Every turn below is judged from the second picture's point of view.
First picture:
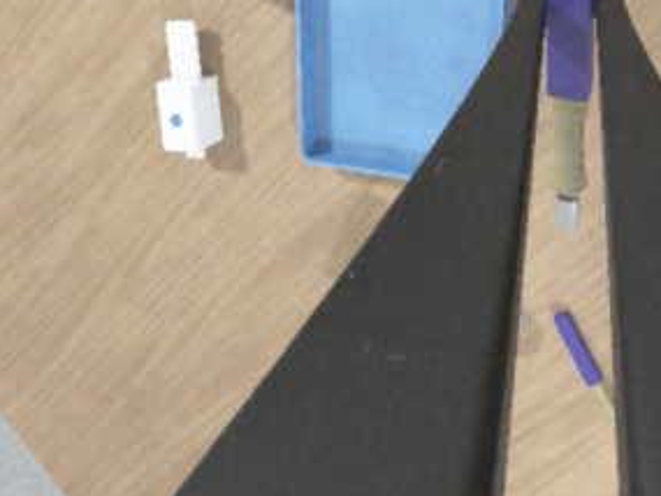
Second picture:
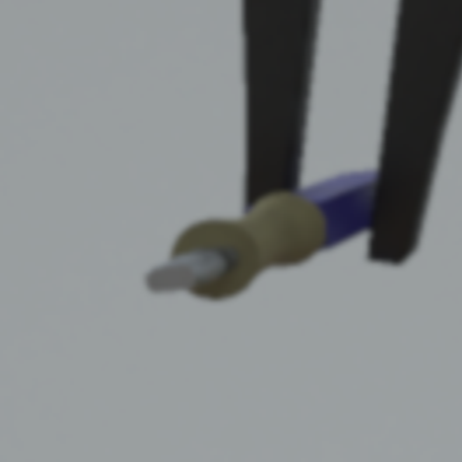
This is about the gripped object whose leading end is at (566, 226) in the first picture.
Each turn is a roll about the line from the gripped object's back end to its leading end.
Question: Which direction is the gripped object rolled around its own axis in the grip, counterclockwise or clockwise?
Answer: Counterclockwise
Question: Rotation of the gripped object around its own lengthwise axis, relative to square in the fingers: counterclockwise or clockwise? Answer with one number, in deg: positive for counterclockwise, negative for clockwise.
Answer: 15
